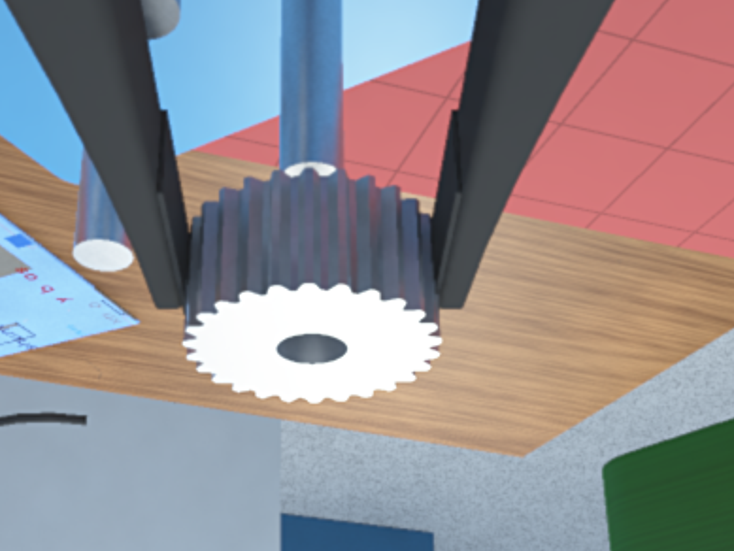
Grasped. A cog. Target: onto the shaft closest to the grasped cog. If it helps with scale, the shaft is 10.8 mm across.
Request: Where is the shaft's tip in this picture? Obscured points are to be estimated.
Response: (311, 182)

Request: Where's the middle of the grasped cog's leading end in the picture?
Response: (311, 241)

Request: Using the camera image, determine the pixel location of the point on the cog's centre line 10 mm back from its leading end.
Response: (311, 296)

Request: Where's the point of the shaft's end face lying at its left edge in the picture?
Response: (278, 182)

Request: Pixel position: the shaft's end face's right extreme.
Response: (344, 182)

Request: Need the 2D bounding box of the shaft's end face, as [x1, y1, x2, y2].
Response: [279, 162, 344, 201]

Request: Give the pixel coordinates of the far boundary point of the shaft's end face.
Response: (311, 201)

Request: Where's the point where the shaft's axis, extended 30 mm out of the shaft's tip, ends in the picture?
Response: (311, 346)

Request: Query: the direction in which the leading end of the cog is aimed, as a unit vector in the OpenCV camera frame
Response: [0.00, -0.93, 0.38]

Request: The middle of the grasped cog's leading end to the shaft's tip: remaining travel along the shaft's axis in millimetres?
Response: 11.2 mm

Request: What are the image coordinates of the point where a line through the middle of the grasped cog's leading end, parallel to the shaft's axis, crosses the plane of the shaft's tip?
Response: (311, 182)
